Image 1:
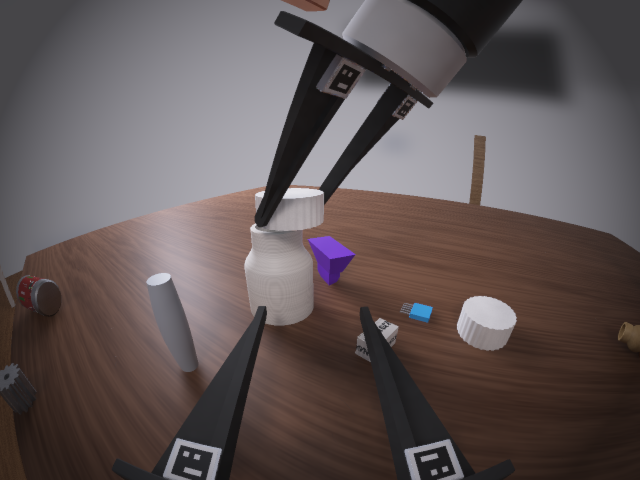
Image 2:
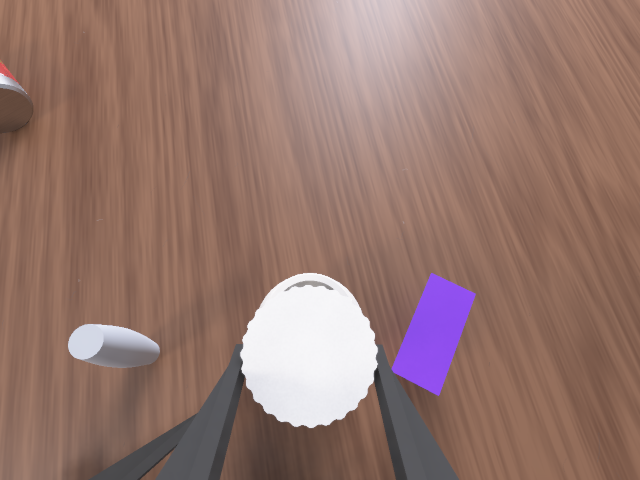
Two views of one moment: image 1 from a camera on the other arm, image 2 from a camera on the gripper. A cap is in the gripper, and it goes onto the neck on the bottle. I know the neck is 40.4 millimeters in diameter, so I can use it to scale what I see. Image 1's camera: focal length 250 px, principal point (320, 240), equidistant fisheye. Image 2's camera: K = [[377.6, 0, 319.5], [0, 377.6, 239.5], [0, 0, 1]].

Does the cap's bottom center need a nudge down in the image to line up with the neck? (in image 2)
no
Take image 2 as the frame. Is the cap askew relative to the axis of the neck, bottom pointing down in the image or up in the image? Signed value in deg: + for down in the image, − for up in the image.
0
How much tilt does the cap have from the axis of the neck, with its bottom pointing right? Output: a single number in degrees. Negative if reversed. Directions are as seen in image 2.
0
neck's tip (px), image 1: (276, 225)
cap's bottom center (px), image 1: (290, 220)
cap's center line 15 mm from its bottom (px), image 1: (289, 200)
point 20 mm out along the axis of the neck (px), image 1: (275, 200)
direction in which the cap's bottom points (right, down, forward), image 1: [0.00, 0.94, 0.33]
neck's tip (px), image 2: (309, 317)
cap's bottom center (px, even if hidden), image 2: (309, 355)
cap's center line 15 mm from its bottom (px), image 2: (309, 352)
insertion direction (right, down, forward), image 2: [-0.03, 0.35, 0.94]
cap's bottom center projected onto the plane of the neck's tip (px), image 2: (309, 356)
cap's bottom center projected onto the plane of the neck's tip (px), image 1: (290, 229)
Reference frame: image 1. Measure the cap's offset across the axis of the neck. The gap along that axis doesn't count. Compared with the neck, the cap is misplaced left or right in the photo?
Right
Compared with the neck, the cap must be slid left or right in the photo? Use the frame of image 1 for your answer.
Left
